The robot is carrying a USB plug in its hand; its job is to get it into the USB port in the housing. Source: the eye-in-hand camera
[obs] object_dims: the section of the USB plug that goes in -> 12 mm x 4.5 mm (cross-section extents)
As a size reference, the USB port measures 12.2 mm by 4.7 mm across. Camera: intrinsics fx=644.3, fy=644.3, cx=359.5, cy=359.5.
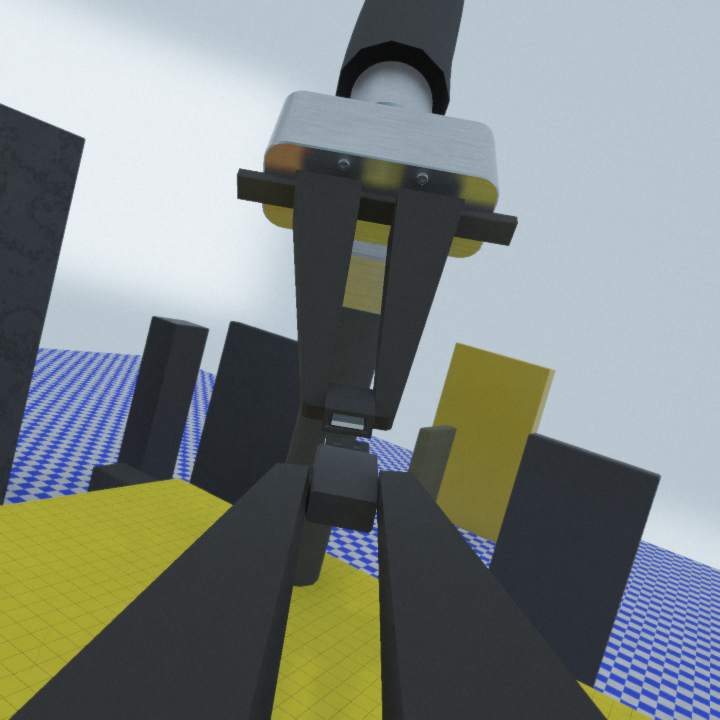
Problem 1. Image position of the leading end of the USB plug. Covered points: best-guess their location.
(346,446)

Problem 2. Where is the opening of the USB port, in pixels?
(348,423)

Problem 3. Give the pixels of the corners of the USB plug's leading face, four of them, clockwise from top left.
(326,434), (369,443), (366,458), (322,450)

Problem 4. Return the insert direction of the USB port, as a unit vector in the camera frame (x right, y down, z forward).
[0.01, -0.24, 0.97]

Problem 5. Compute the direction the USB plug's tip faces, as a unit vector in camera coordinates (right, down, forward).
[0.00, -0.20, 0.98]

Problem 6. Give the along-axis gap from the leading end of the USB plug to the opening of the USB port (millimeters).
18.8 mm

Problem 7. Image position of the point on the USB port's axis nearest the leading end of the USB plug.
(346,446)

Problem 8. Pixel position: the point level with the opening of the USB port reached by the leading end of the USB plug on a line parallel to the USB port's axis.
(347,423)

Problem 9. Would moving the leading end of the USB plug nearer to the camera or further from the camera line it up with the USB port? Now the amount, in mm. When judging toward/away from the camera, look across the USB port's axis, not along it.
0.0 mm

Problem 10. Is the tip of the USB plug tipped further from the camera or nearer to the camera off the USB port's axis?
further

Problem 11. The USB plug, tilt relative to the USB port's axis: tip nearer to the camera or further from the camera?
further

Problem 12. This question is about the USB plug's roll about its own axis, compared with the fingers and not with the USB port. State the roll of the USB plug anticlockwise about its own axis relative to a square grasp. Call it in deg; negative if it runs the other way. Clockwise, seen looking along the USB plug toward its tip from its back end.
-7

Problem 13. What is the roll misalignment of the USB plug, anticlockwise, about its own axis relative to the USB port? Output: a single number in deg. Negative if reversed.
-2
